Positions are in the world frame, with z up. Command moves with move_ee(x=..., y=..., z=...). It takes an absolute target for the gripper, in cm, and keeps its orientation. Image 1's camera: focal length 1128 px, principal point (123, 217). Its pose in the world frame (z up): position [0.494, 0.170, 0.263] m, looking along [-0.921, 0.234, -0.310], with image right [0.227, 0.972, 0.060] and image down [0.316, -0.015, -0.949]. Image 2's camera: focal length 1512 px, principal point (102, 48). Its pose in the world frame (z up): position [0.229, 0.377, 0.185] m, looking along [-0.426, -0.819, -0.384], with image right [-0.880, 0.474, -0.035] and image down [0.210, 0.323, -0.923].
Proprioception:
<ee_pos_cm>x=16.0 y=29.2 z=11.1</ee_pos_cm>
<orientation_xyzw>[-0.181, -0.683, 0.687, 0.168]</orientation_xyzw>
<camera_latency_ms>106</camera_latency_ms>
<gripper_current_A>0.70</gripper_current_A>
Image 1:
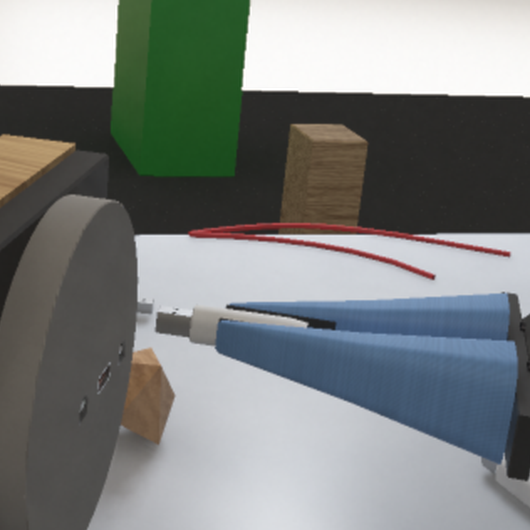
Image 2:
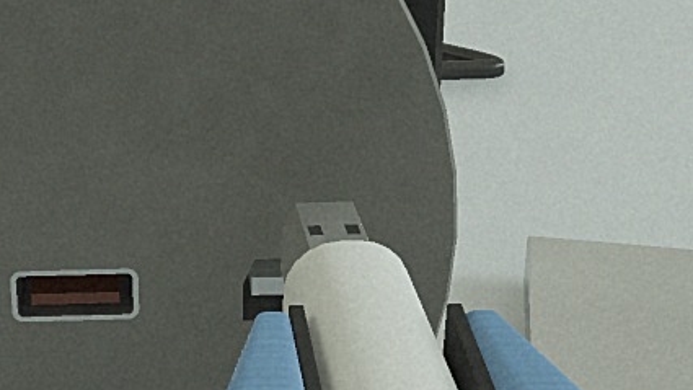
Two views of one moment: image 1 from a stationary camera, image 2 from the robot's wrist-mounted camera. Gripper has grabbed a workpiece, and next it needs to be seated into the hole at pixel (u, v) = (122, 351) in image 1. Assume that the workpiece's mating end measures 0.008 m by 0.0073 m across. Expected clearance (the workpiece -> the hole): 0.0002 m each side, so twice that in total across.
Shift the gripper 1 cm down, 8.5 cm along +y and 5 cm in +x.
move_ee(x=21.0, y=37.7, z=10.1)
